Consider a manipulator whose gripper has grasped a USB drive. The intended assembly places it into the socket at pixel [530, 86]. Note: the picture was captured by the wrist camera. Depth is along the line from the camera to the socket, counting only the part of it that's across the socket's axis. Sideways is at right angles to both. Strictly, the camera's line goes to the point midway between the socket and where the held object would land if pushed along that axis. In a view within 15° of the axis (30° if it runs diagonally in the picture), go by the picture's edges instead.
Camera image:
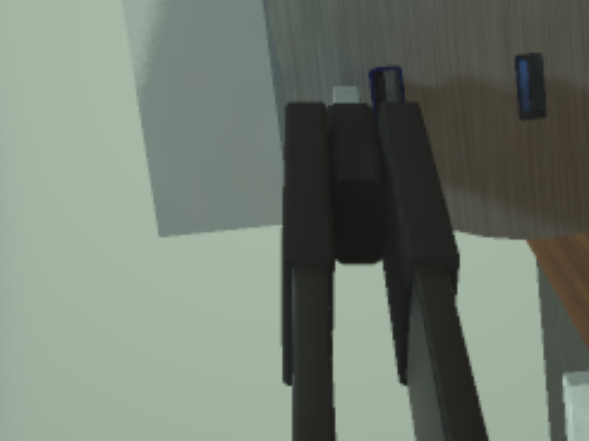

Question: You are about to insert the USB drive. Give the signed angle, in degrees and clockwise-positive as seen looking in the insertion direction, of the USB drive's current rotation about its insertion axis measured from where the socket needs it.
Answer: +7°
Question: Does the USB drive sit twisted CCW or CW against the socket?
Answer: It sits twisted 7° CW.
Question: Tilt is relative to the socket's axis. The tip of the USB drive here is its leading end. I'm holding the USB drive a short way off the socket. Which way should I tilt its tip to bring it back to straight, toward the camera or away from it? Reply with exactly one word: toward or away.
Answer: away
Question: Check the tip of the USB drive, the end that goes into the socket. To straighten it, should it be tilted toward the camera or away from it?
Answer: Away from it
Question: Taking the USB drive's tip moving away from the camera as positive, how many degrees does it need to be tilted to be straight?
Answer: 6°
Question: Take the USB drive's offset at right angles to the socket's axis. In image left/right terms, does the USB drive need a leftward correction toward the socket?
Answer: No
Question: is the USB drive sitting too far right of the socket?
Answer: no
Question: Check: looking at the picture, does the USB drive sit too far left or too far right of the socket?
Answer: Too far left
